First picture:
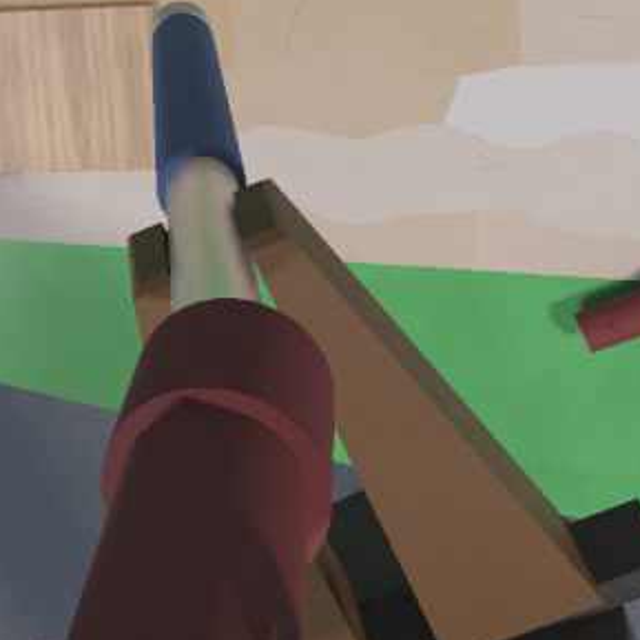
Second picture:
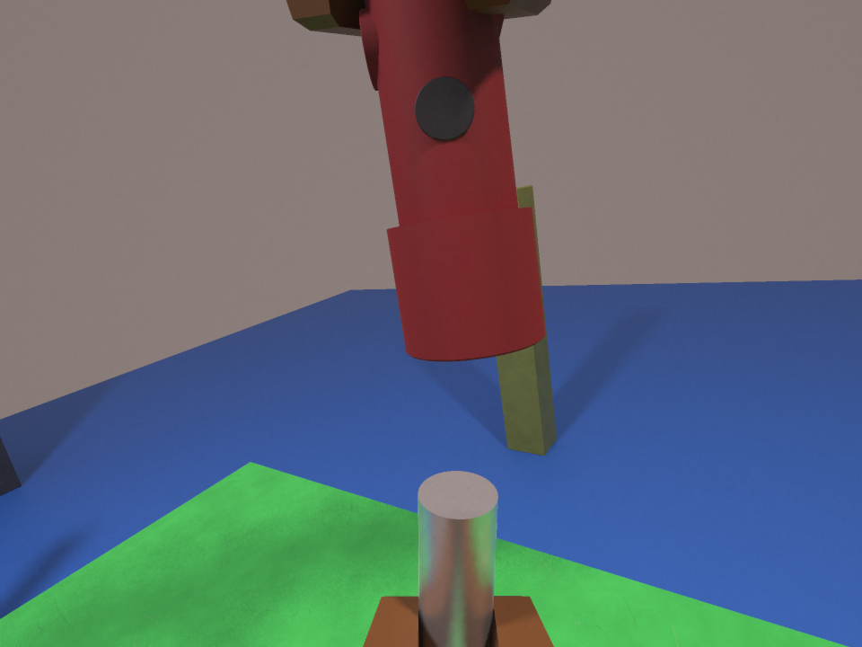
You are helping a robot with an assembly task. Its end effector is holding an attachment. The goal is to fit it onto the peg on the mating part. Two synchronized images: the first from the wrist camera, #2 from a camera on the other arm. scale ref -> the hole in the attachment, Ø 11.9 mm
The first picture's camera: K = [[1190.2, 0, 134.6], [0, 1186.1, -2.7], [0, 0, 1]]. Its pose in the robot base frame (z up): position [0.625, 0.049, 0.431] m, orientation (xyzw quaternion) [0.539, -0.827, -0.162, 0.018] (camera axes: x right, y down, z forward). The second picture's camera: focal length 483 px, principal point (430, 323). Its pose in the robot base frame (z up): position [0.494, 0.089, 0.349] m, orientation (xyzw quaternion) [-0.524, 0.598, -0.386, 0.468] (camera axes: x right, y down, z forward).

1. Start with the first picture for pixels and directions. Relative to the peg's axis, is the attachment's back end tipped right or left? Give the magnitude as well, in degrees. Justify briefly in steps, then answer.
Leading end at (234, 388)
30 mm back along its center line: (196, 588)
If it were straight, that would be at (264, 601)
The difference has a component of 65.0 px left
At about 12.95 px/mm, that's 65.0 / 12.95 = 5.0 mm
Its back end leans asin(5.0 / 30) = 10° that way, so its leading end points right
=> 10° left

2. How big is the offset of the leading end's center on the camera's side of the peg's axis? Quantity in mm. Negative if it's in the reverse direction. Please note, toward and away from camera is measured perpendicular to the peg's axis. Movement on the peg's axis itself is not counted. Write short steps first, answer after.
The first picture: leading end at (234, 388), peg at (222, 344)
The second picture: leading end at (474, 342), peg at (457, 493)
Let g be the gap along the axis, d the offset away from the first picture's camera, and s the offset to the right in the first picture
s ≈ 0.6 mm
In the first picture it looks 4.4 mm out along the axis: 0.49 g + 0.87 d = 4.4
In the second picture it looks 20.9 mm out along the axis: 0.82 g - 0.56 d - 0.12 s = 20.9
Solving: g = 21.0 mm, d = -6.8 mm
=> 6.8

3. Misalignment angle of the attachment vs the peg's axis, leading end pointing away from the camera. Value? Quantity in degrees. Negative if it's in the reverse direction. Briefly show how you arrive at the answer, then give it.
If it were straight, the attachment would be seen about 32° from end-on
It's seen about 30° from end-on
Its back end leans 32 - 30 = 2° closer to the camera, so its leading end points farther from the camera
=> 2
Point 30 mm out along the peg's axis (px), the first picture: (243, 504)
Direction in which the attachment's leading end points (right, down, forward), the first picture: [0.18, -0.20, 0.96]
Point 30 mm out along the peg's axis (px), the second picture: (461, 289)
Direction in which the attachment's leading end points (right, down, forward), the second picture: [0.15, 0.97, 0.17]
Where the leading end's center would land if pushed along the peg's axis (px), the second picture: (471, 468)
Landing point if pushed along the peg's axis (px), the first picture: (220, 292)
